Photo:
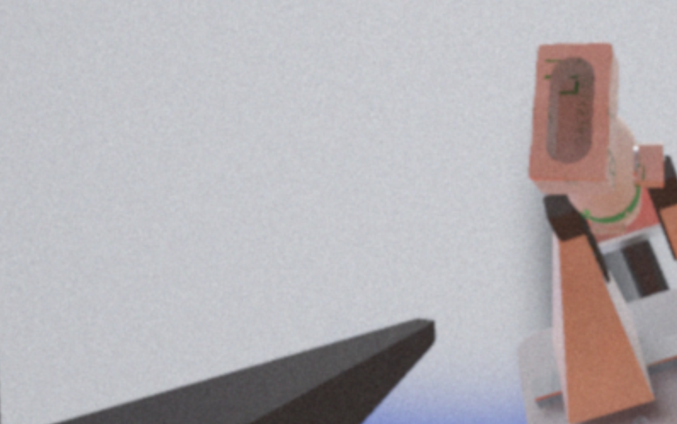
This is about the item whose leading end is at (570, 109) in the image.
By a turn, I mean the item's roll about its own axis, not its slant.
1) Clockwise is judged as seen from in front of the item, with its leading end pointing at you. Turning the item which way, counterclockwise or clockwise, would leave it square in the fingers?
counterclockwise
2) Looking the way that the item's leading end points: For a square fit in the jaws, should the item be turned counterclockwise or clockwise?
clockwise
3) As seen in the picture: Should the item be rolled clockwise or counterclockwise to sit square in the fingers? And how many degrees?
counterclockwise, 20°
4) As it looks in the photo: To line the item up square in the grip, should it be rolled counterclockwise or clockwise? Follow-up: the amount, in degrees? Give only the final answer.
counterclockwise, 20°
